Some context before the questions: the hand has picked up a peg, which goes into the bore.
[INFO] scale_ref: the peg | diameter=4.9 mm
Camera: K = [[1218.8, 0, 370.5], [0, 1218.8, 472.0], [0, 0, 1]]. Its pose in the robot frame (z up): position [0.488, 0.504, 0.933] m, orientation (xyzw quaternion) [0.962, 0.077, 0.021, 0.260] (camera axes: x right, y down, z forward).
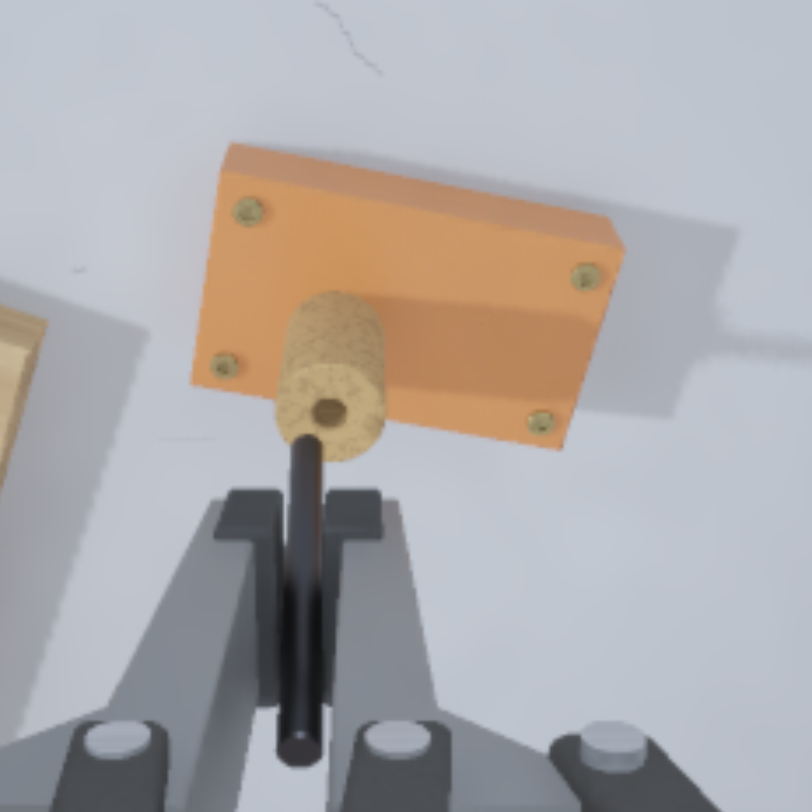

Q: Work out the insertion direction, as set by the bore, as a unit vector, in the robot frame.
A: [0.00, 0.00, -1.00]

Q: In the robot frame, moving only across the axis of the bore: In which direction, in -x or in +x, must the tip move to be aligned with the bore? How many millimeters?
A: +x, 3 mm

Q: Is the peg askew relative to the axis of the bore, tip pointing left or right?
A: left

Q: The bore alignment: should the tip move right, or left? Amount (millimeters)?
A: right, 3 mm

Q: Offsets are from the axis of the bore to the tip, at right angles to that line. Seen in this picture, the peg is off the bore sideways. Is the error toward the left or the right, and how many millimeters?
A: Toward the left, 3 mm

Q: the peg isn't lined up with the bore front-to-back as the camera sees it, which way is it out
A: back, away from the camera

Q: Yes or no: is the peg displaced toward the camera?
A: No

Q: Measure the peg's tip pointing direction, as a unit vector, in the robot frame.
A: [-0.03, 0.00, -1.00]

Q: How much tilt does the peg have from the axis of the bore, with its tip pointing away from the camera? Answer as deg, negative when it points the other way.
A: 0.0

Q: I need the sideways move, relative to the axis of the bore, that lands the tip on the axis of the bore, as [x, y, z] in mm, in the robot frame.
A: [2.9, 1.7, 0.0]

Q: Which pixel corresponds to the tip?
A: (307,447)

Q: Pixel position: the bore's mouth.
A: (330,415)

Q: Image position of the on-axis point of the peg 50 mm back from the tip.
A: (301,671)

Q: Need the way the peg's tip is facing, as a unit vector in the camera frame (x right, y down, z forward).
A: [-0.03, -0.51, 0.86]

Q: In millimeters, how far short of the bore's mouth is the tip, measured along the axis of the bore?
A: 8 mm

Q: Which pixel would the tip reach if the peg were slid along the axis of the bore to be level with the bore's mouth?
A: (309,422)
